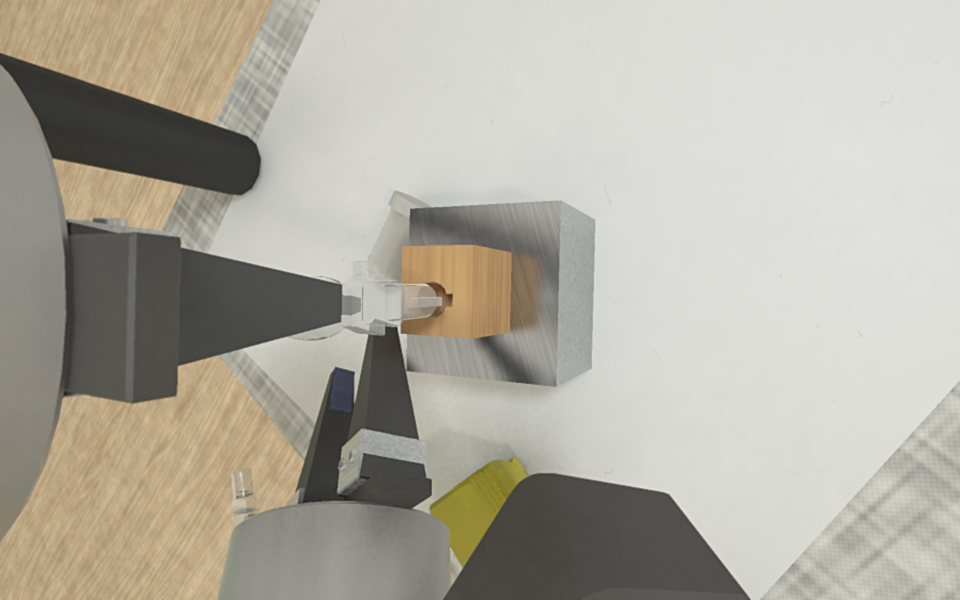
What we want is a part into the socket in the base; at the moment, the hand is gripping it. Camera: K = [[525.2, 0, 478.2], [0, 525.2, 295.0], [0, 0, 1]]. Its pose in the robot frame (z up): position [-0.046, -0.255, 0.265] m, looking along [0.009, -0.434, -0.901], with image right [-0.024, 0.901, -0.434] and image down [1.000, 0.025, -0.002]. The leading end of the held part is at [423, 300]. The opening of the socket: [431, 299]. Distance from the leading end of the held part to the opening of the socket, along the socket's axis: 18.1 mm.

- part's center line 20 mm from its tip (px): [391, 302]
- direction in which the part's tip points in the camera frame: [0.46, -0.03, 0.89]
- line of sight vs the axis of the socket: 31°
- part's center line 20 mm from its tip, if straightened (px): [392, 301]
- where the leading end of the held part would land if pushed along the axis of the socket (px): [446, 300]
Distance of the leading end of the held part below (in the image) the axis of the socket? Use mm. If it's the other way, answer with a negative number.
+0.3
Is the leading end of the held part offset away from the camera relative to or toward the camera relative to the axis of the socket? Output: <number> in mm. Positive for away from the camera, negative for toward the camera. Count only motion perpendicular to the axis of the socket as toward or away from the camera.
-7.1
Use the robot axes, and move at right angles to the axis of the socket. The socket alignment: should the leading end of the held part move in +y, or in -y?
-y
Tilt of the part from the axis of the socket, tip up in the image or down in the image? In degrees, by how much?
up, 2°
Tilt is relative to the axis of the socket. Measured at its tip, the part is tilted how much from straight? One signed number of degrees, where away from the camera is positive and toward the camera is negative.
-2°
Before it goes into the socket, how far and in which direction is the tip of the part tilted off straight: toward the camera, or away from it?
2° toward the camera
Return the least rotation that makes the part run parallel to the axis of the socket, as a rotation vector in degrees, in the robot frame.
[-2, -2, 0]
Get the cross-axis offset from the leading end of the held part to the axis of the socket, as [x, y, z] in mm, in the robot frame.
[0.0, -7.1, 0.0]
